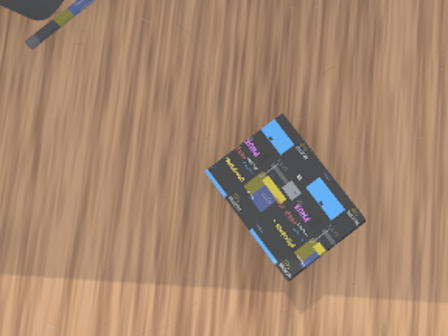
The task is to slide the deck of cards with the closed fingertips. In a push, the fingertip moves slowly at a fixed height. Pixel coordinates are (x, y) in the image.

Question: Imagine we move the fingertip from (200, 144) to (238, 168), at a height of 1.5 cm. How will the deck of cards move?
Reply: It slides along with almost no turn.
